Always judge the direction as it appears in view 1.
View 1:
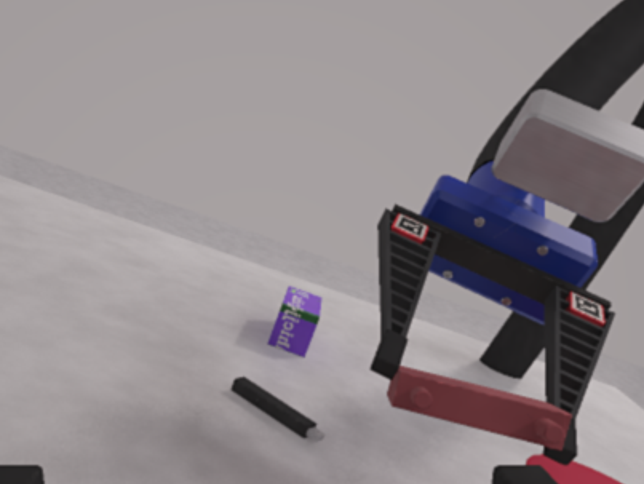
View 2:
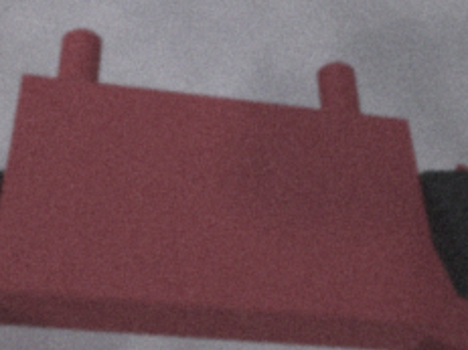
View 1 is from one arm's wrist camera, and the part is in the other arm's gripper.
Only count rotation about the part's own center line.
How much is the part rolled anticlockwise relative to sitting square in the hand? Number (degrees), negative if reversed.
12

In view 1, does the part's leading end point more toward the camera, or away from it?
toward
